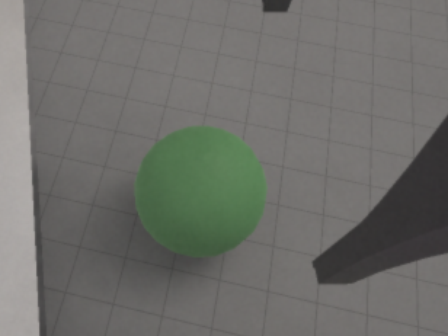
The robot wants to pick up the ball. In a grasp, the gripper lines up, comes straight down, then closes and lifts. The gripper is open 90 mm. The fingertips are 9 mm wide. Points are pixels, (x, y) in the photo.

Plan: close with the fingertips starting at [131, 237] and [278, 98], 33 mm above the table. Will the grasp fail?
No.
